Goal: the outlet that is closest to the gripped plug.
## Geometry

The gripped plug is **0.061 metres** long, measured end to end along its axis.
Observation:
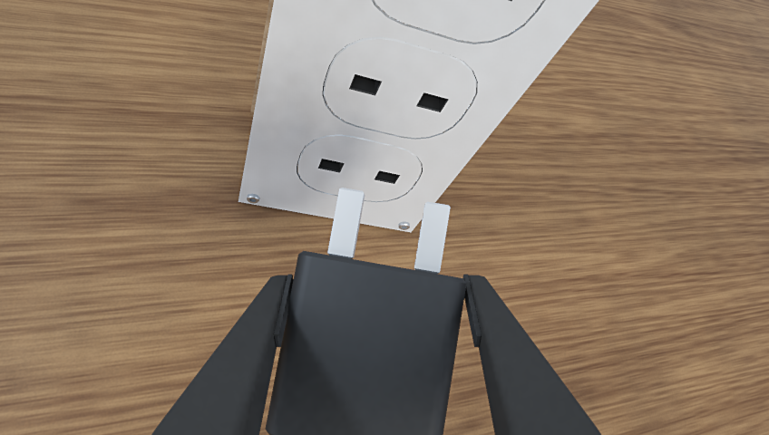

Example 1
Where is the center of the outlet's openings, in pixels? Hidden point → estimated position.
[399, 94]
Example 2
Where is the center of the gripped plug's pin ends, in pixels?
[394, 197]
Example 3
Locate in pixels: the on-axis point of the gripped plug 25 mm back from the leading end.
[378, 294]
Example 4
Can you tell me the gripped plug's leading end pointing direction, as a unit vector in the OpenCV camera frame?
[0.17, -0.98, 0.10]
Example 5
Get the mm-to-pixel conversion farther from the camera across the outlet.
2.4
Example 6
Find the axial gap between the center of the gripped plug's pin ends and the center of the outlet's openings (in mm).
41.0
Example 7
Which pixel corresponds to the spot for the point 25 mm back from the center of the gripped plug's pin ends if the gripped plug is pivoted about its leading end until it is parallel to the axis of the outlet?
[396, 287]
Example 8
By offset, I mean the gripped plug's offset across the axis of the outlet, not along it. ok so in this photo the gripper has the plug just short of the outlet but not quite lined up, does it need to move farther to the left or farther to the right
farther to the right
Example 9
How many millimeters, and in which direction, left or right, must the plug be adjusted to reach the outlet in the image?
2.0 mm, right
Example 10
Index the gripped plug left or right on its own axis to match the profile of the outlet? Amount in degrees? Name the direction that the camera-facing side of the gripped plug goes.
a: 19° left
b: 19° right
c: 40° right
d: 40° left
b
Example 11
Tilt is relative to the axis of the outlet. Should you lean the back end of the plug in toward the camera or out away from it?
toward
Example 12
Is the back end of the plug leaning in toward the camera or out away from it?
away
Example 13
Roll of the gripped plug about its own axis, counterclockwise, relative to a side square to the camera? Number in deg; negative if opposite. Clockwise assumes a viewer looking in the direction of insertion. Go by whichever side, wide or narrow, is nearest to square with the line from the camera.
2
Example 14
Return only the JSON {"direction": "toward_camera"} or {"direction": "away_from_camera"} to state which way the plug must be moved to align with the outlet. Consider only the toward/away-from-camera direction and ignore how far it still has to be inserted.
{"direction": "away_from_camera"}
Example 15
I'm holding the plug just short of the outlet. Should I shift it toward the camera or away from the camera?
I should shift it away from the camera.
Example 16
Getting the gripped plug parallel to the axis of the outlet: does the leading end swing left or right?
left
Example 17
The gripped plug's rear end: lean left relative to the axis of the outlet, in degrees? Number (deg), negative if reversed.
11
